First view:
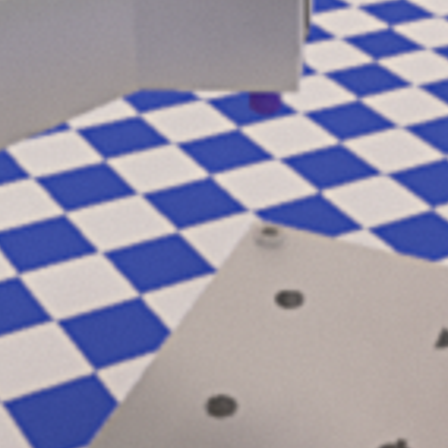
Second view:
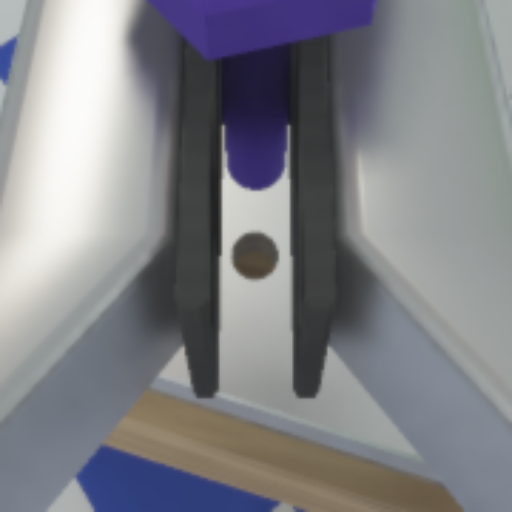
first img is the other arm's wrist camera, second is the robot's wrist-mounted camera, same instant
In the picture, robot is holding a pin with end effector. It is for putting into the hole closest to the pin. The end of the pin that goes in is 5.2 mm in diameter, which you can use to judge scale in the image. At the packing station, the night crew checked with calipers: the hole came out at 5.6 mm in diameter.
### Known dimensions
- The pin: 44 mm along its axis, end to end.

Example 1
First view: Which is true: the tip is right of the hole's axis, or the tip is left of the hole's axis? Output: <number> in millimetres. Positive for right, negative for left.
-4

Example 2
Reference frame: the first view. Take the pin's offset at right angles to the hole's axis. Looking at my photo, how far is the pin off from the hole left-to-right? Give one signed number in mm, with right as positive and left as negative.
-4 mm

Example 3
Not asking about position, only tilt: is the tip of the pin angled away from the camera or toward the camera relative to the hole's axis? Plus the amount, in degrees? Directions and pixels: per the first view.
Unclear from this view: probably between 6° toward and 26° away. A closer look or another angle would help.

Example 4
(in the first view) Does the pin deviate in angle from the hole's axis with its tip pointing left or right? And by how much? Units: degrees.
Hard to tell from this view: probably between 21° left and 11° right. A closer look or another angle would help.
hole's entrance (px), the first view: x=289, y=299
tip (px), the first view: x=265, y=108
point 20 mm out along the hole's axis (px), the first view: x=291, y=205
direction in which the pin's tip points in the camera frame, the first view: [0.00, 0.83, 0.56]
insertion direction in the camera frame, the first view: [0.00, 0.82, 0.57]
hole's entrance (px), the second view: x=254, y=255
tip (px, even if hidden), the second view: x=256, y=163
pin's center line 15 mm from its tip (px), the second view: x=256, y=88
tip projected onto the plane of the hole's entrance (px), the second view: x=255, y=294
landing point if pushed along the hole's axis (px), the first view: x=264, y=297
